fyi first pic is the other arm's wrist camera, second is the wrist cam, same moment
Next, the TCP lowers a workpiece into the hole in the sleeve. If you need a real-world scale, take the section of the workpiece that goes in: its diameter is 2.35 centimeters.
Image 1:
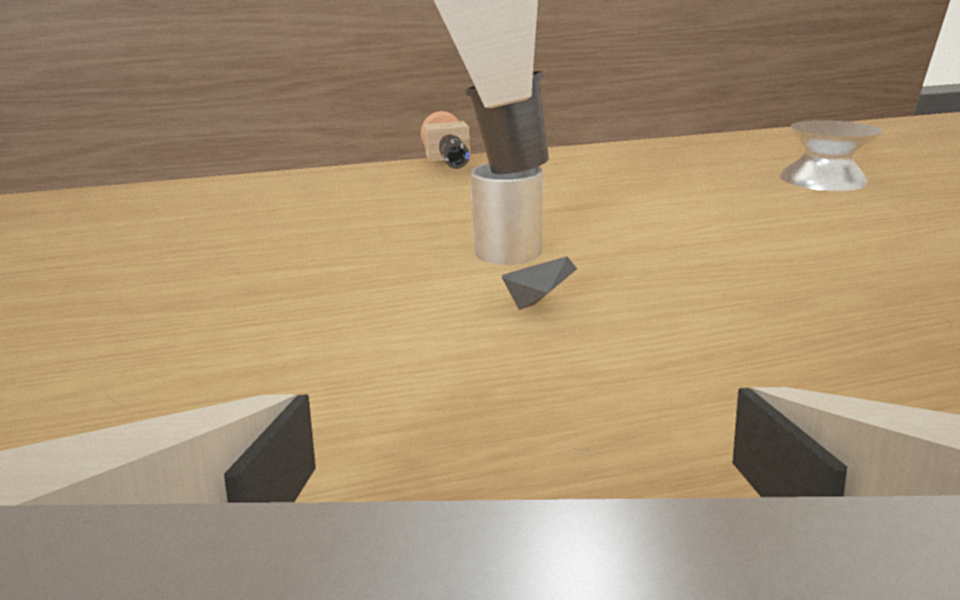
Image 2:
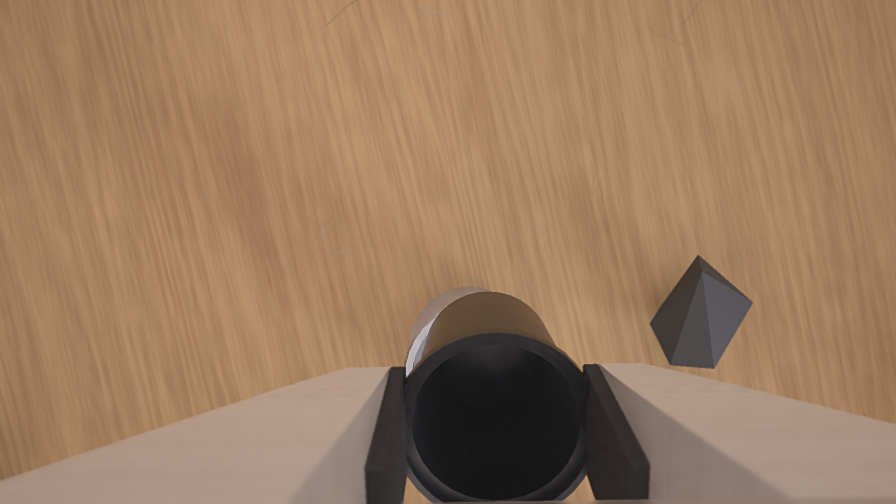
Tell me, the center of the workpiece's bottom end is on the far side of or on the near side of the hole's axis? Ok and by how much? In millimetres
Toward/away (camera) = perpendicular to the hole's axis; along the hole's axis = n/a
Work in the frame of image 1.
near side, 1 mm

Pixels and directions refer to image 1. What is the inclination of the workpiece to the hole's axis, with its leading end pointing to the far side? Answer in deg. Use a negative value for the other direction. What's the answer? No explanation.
-1.9

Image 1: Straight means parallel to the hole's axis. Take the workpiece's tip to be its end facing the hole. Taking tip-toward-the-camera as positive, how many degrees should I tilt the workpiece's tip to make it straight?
-1.9 degrees

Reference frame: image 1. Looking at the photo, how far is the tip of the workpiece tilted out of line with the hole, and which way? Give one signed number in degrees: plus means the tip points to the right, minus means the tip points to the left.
10.6°

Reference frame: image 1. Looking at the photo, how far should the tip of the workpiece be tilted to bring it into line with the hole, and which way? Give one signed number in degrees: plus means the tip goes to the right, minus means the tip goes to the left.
-10.6°
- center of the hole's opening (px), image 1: (506, 170)
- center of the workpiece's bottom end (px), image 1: (519, 164)
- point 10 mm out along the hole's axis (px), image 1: (506, 144)
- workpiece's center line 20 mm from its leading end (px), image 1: (509, 113)
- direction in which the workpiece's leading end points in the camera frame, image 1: [0.22, 0.88, 0.43]
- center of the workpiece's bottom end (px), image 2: (487, 351)
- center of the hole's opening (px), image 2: (478, 376)
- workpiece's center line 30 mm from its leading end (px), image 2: (495, 425)
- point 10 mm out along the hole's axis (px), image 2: (482, 388)
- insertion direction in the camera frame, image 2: [-0.02, -0.03, 1.00]
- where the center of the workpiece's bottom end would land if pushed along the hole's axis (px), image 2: (486, 349)
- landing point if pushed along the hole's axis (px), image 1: (519, 170)
